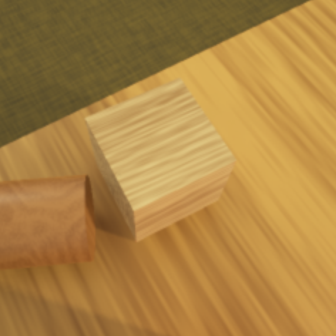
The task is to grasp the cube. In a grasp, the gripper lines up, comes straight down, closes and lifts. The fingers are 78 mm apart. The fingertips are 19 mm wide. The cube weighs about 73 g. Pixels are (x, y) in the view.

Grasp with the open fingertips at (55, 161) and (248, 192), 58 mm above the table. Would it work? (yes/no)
no
